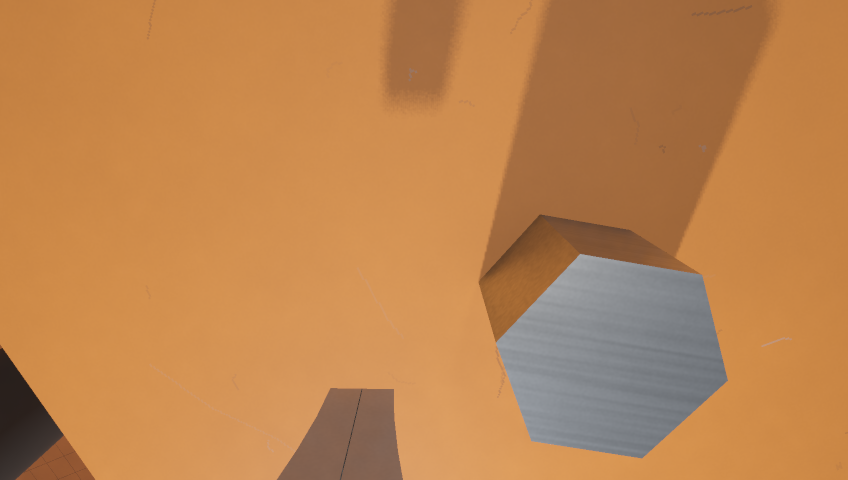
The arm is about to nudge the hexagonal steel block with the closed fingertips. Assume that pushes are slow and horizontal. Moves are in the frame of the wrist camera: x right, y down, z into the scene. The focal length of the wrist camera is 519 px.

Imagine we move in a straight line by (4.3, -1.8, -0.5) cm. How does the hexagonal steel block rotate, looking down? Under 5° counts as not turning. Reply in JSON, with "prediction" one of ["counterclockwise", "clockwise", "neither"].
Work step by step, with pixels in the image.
The push goes from (362, 399) to (559, 324).
In the image, it goes mostly right.
The center of mass is at (586, 324). Projected to the push's height, it's at (606, 352).
The push's line passes above the center of mass.
Pushing right, above the center of mass, turns it clockwise.
Answer: {"prediction": "clockwise"}
